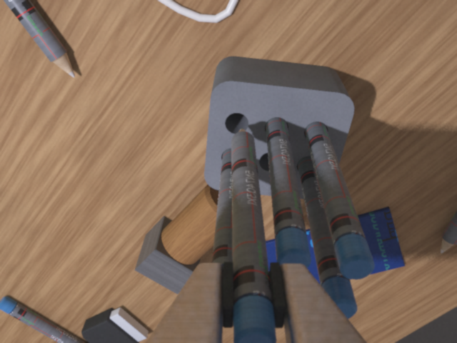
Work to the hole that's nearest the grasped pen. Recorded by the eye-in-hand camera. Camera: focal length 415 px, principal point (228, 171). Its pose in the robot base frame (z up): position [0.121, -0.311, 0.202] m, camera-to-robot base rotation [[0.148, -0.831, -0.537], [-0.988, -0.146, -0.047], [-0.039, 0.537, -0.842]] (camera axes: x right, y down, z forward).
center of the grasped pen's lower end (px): (242, 129)
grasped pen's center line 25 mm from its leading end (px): (243, 158)
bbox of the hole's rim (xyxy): [225, 112, 248, 134]
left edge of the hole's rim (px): (225, 123)
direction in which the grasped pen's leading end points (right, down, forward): [0.00, -0.54, 0.84]
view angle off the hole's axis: 26 degrees
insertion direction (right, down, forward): [0.04, -0.54, 0.84]
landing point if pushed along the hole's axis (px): (242, 123)

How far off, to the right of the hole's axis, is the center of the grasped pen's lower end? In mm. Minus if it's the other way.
+2.5

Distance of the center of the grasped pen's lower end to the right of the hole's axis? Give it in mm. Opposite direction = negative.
+2.5

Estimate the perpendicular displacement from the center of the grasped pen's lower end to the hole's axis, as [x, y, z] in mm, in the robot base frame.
[-0.5, 2.4, 0.0]

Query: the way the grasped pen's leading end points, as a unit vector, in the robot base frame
[-0.01, 0.04, -1.00]

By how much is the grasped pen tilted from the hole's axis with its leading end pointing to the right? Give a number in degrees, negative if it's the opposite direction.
-2

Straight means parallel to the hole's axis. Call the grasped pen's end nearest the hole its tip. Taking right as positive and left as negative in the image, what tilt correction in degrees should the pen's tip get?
2°

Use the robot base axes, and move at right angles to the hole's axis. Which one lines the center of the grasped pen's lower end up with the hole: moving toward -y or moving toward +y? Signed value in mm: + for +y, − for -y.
+2.4
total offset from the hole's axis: 2.5 mm
